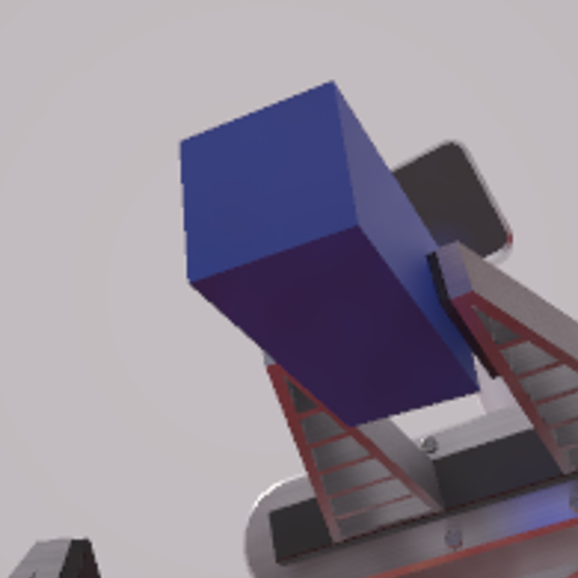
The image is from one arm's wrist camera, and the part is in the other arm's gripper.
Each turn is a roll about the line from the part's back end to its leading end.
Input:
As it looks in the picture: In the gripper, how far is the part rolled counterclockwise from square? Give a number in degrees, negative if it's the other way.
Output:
-3

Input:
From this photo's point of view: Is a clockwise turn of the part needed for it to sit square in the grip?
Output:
No
